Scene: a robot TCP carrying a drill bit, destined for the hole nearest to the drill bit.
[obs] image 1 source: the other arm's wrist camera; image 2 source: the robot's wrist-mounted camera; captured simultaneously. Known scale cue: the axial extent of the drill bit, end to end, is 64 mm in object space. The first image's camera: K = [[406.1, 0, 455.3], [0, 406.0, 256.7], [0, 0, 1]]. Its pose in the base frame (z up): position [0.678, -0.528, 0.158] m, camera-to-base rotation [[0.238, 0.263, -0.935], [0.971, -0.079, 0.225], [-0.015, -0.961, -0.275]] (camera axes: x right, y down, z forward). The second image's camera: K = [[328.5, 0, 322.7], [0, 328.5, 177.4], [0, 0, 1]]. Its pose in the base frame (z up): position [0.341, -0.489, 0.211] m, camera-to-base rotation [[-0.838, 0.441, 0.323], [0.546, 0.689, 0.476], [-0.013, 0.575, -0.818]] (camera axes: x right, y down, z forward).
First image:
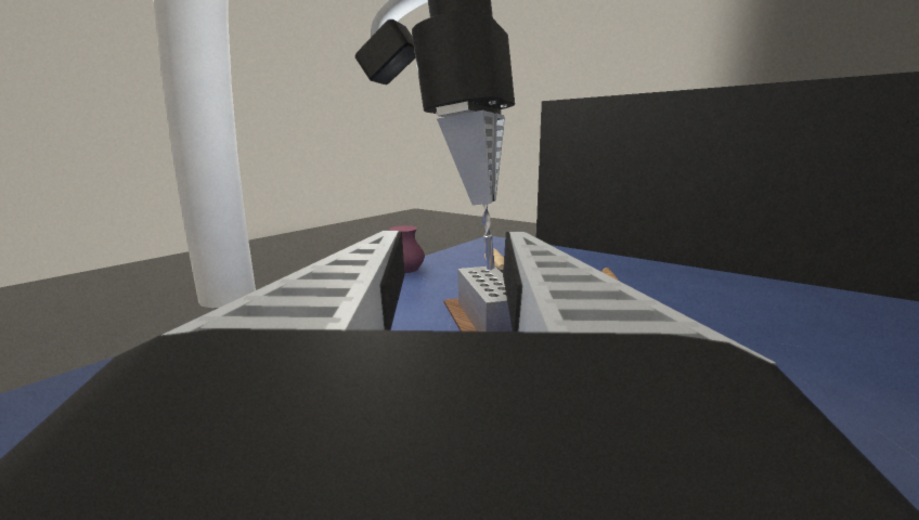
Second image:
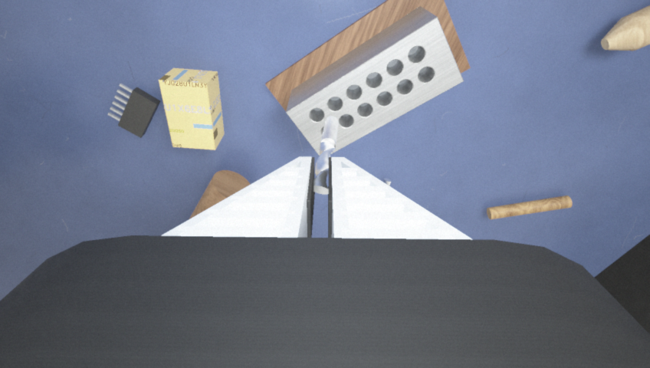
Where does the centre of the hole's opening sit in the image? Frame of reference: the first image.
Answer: (489, 289)
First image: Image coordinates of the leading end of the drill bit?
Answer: (490, 269)
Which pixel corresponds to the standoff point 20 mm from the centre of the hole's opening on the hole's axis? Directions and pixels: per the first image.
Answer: (489, 266)
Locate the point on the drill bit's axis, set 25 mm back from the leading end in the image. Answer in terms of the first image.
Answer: (488, 239)
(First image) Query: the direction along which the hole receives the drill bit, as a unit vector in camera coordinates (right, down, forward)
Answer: [0.01, 0.96, 0.27]
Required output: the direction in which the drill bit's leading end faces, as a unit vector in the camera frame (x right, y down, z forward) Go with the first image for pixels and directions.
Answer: [0.11, 0.94, 0.31]
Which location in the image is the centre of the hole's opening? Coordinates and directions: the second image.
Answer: (335, 104)
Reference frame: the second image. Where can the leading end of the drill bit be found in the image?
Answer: (331, 122)
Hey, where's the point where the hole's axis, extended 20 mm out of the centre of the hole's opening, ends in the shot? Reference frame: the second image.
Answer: (335, 119)
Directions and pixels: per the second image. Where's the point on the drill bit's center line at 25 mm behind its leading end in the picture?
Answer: (328, 142)
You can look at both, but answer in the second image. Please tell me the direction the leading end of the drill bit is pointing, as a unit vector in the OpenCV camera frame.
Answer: [0.08, -0.51, 0.86]
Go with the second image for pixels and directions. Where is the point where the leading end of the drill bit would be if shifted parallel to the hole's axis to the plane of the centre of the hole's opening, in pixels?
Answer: (331, 107)
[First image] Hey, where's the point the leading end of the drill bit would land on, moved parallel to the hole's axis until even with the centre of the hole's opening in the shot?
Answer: (490, 290)
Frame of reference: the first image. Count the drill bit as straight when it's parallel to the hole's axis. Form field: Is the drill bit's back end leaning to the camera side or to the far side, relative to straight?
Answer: The back end leans 3° to the camera side.
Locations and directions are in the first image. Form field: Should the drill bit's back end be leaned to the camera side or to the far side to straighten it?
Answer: The back end should be leaned 3° to the far side.
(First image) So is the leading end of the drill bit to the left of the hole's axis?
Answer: No
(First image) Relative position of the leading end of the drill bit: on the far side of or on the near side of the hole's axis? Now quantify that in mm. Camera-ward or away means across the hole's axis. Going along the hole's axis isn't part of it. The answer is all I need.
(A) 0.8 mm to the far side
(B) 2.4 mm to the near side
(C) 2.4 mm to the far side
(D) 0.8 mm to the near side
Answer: B
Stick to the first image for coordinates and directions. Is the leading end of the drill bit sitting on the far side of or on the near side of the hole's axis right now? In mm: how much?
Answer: Near side, 2.4 mm
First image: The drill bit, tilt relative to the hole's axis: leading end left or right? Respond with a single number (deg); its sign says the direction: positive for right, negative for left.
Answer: 5
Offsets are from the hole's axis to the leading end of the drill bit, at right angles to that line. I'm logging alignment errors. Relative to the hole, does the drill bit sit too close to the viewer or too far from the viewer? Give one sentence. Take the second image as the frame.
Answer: It sits too far from the viewer.
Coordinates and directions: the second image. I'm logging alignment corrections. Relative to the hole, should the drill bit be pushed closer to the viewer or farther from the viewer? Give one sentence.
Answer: It should be pushed closer to the viewer.
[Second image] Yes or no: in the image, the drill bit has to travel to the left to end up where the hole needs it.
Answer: No
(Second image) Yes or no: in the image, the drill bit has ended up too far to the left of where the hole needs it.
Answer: Yes
